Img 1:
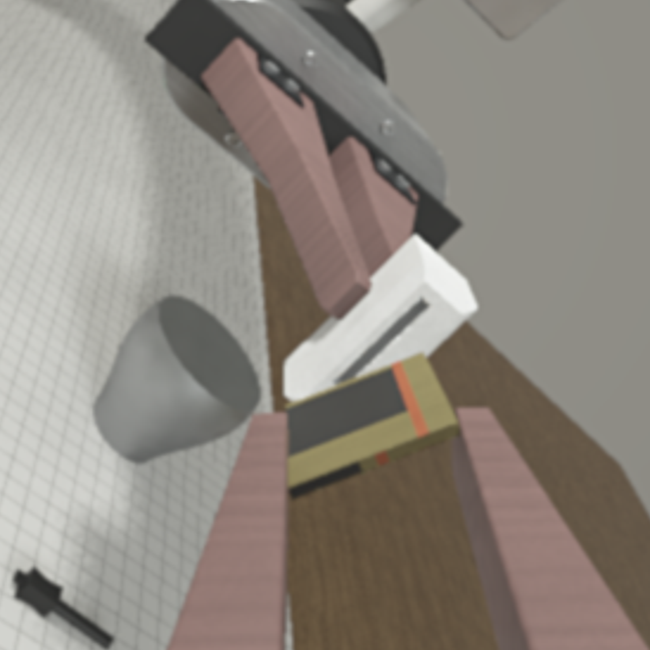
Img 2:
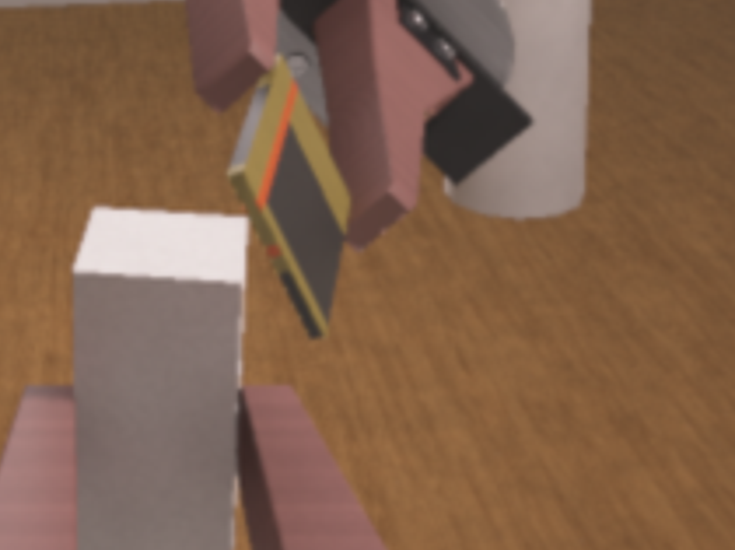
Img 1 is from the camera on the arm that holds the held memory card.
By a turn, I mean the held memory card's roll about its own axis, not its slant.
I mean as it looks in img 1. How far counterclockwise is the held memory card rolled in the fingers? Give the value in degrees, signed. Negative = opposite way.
20.1
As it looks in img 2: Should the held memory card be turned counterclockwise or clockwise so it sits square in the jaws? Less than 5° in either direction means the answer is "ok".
Counterclockwise
